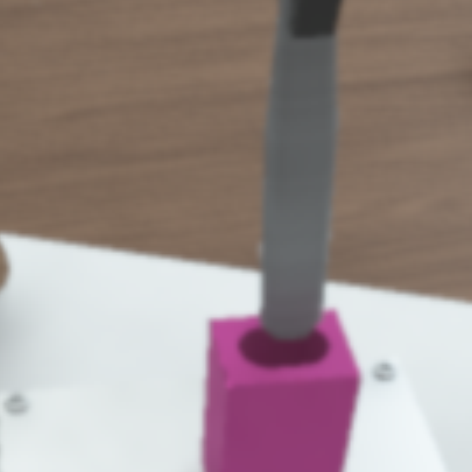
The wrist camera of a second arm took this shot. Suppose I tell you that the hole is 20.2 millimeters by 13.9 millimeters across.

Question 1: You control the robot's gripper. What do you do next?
Swing the grasped spatula handle's top 3° right, pivoting on its bottom. Move the grasped spatula handle 3 mm closer to the camera. Then guide it straight in.
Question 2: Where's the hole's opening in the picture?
[283, 345]
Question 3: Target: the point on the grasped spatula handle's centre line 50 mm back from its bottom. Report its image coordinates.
[301, 127]
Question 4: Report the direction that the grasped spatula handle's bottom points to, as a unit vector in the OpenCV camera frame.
[0.05, 0.70, 0.72]
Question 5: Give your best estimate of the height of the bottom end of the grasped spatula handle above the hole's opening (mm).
1 mm
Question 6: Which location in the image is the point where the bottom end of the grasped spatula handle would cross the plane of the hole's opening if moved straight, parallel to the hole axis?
[289, 337]
